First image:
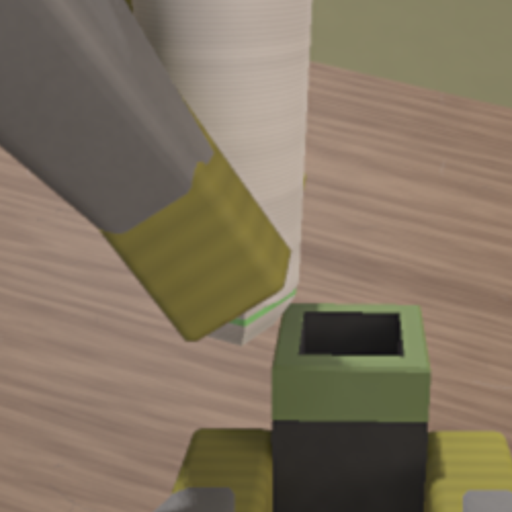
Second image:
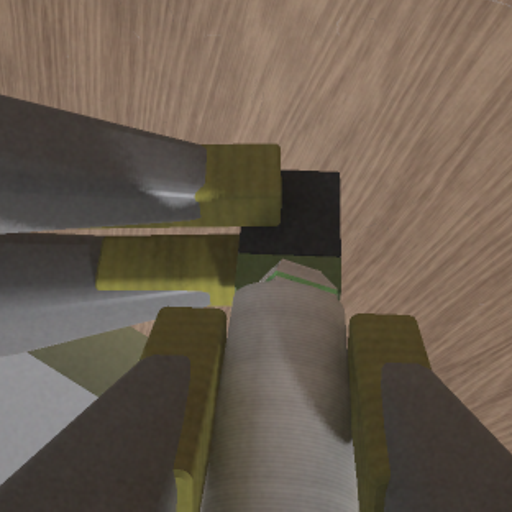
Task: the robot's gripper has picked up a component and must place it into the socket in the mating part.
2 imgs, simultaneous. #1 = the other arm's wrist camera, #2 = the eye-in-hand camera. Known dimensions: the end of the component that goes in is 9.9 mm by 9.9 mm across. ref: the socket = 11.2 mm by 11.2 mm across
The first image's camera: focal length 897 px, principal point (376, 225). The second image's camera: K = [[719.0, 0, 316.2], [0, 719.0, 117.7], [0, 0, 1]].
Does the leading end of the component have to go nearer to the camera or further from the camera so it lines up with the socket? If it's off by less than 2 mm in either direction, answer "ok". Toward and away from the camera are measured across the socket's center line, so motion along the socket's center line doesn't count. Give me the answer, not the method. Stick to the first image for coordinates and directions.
ok
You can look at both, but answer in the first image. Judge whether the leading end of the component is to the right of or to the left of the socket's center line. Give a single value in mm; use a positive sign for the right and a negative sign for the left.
-13.0
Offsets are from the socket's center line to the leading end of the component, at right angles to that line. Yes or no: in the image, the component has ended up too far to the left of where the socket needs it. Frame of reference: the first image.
Yes
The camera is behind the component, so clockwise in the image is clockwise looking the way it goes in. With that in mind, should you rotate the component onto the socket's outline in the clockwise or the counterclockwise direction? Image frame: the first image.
Rotate it in the counterclockwise direction.
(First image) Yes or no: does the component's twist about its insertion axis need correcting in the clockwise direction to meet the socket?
No
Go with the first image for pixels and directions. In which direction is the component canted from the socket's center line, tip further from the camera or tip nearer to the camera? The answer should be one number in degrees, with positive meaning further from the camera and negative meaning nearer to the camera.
0.0
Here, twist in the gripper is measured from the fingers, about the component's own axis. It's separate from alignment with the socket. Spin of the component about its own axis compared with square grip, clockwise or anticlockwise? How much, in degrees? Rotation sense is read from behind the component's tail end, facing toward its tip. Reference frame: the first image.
clockwise, 27.9 deg
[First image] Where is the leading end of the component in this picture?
(234, 328)
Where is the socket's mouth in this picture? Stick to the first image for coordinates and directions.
(351, 332)
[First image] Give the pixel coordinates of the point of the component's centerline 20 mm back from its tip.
(229, 153)
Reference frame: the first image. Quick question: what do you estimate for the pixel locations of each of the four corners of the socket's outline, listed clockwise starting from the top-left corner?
(304, 310), (400, 312), (404, 356), (298, 355)
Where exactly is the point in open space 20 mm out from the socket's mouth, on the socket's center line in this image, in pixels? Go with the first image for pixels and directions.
(355, 158)
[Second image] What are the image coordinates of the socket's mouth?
(286, 316)
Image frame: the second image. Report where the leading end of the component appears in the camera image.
(290, 274)
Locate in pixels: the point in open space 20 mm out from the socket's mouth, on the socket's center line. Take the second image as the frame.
(281, 444)
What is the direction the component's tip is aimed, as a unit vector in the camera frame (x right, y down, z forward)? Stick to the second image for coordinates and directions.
[0.01, -0.73, 0.68]
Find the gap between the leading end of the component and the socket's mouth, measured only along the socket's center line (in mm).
0.1 mm
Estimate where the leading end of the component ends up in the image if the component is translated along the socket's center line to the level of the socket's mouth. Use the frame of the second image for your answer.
(290, 273)
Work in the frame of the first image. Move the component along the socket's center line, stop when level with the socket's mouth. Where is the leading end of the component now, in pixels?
(234, 329)
